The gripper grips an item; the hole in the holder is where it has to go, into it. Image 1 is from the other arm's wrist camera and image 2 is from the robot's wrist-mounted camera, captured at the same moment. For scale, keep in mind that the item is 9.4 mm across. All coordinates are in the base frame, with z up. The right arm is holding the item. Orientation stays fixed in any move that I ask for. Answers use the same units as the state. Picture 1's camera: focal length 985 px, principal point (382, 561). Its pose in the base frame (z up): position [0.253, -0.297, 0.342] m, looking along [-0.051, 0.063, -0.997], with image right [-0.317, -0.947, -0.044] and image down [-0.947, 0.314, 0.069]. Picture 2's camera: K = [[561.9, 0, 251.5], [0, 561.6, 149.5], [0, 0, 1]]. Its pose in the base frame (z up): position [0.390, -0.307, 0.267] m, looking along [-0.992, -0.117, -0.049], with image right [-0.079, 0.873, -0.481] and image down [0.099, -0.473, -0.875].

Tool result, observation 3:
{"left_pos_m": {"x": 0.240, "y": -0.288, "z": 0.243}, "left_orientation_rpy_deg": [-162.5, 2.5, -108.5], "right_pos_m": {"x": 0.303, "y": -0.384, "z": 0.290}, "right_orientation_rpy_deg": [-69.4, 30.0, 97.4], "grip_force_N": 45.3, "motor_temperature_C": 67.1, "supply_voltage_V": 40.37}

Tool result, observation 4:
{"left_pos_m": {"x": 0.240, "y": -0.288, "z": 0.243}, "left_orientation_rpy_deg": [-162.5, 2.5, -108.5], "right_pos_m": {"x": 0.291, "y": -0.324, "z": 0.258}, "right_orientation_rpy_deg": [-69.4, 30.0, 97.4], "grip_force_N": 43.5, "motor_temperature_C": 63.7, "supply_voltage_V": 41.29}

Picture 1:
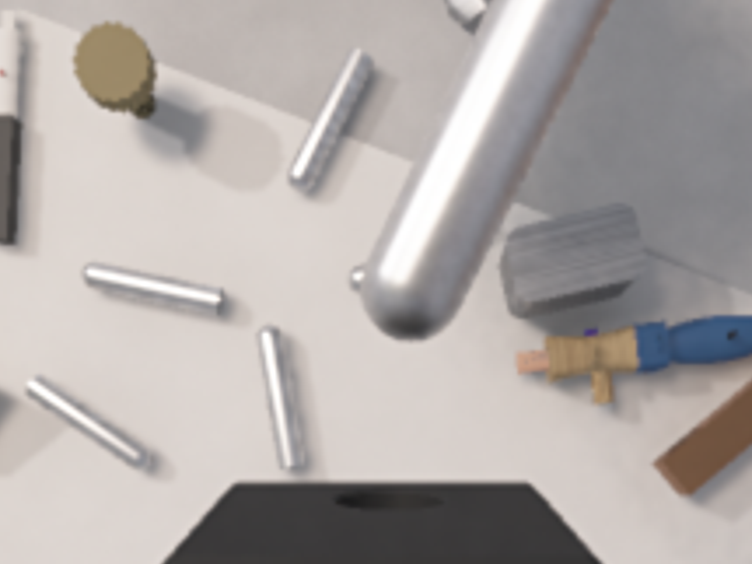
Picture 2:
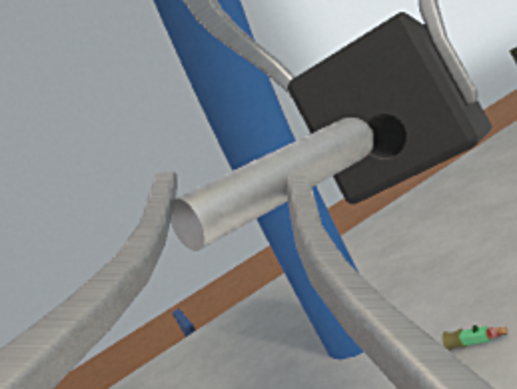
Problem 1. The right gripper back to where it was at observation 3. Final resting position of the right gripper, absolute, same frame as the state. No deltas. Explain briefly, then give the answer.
Now at {"x": 0.291, "y": -0.324, "z": 0.258}
Move by {"x": 0.012, "y": -0.060, "z": 0.032}
x: 0.291 + 0.012 = 0.303
y: -0.324 - 0.060 = -0.384
z: 0.258 + 0.032 = 0.290
So: {"x": 0.303, "y": -0.384, "z": 0.290}
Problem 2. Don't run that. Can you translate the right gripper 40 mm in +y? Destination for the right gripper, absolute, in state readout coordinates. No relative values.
{"x": 0.291, "y": -0.284, "z": 0.258}
